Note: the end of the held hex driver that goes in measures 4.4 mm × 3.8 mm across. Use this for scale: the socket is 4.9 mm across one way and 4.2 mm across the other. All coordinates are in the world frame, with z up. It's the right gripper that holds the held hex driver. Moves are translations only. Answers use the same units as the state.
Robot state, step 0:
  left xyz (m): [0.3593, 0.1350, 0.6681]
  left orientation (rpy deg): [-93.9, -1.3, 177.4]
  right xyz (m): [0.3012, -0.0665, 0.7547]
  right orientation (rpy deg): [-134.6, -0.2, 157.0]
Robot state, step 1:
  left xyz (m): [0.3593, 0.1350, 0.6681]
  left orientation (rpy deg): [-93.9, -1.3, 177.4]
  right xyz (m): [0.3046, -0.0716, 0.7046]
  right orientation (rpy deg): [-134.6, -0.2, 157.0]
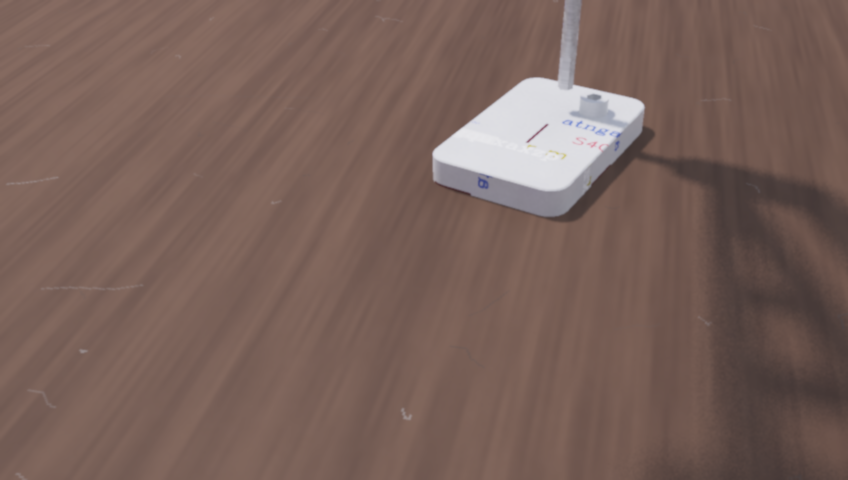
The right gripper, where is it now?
[0.3046, -0.0716, 0.7046]
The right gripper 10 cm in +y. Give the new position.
[0.3046, 0.0284, 0.7046]
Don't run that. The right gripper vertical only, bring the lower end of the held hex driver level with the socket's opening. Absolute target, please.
[0.3046, -0.0716, 0.7023]
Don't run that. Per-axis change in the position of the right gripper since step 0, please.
[0.0034, -0.0051, -0.0501]
